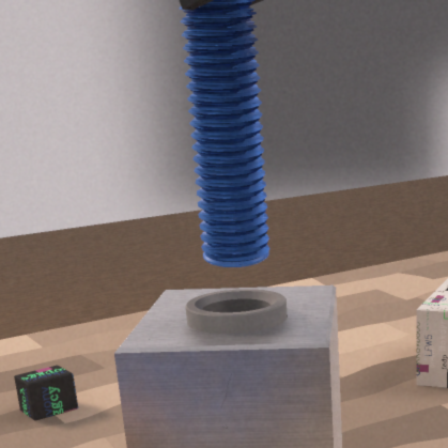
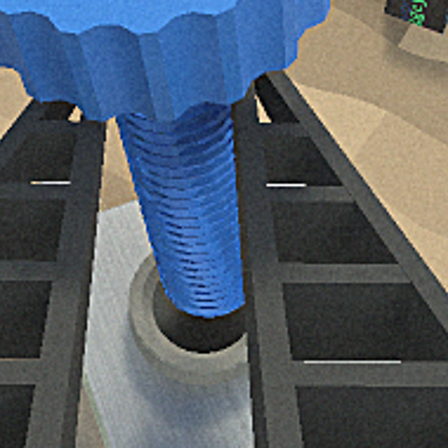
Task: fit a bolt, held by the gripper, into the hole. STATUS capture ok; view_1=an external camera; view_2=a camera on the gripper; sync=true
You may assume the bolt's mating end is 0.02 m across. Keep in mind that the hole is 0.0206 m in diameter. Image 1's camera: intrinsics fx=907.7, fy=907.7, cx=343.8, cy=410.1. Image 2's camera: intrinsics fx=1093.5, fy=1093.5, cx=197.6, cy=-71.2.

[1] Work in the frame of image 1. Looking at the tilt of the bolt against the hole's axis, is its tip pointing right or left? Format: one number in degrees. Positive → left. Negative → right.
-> 0

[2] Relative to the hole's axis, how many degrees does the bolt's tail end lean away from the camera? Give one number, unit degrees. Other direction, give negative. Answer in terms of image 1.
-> -8

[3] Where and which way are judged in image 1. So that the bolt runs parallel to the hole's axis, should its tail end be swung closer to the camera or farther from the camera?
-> Farther
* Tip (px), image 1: (236,256)
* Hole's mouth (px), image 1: (236,301)
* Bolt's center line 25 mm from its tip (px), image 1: (230,171)
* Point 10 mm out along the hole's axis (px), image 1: (233,268)
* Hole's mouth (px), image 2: (203,299)
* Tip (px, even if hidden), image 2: (210,268)
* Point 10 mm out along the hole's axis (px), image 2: (204,273)
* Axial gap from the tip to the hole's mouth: 13 mm
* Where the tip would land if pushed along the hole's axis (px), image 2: (208,302)
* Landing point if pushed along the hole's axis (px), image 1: (239,300)
